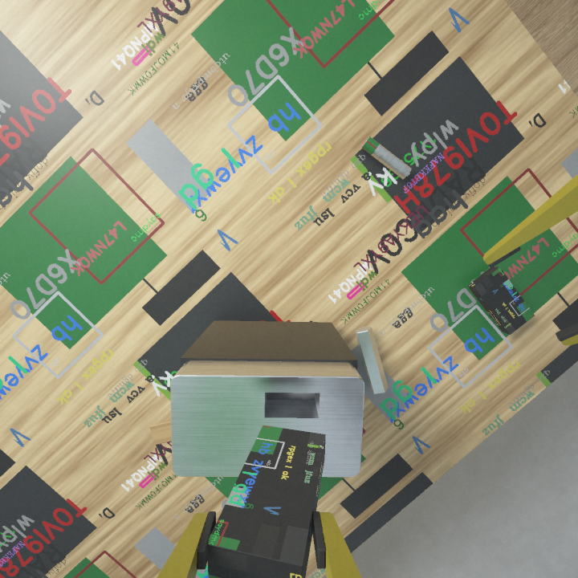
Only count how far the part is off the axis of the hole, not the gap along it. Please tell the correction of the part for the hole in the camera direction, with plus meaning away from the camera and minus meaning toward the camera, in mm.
+1 mm
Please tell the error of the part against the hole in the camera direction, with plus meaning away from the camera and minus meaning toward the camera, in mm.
-1 mm
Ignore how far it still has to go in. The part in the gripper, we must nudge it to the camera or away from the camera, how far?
Away from the camera, 1 mm.
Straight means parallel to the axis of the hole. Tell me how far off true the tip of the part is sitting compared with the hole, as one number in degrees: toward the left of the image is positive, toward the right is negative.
-14°
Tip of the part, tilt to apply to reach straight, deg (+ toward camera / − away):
-5°
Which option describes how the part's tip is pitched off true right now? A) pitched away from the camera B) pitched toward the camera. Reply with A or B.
B
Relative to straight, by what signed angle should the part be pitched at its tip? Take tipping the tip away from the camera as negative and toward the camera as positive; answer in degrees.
-5°
